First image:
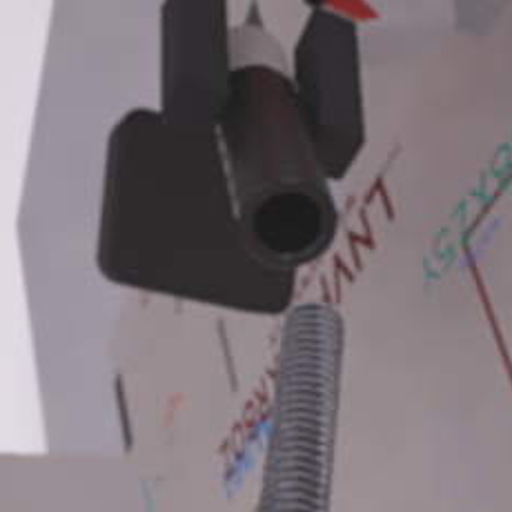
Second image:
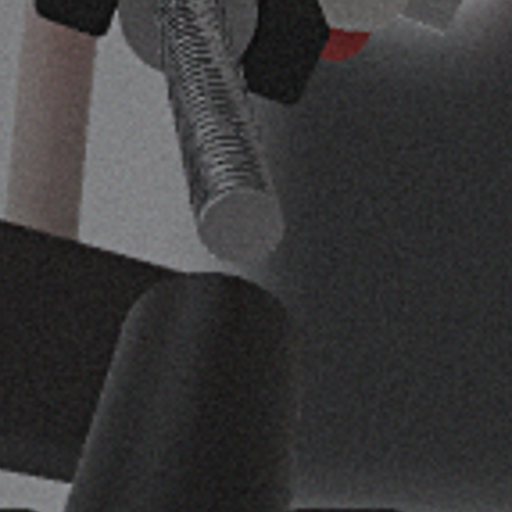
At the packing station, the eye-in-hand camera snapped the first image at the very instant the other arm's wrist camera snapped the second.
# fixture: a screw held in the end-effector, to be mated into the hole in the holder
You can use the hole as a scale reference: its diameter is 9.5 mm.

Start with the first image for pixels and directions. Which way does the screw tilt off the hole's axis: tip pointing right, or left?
Right
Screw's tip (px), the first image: (314, 322)
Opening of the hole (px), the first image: (289, 226)
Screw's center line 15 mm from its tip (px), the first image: (305, 409)
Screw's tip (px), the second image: (241, 228)
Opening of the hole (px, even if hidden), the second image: (214, 351)
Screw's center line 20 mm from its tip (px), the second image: (213, 116)
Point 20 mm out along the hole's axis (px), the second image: (239, 233)
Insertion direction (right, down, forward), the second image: [0.00, 0.62, -0.79]
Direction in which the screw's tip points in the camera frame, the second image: [0.22, 0.70, -0.68]
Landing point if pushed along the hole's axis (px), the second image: (216, 345)
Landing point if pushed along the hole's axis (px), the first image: (289, 230)
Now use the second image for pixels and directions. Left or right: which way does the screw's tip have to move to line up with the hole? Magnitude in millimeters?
0 mm
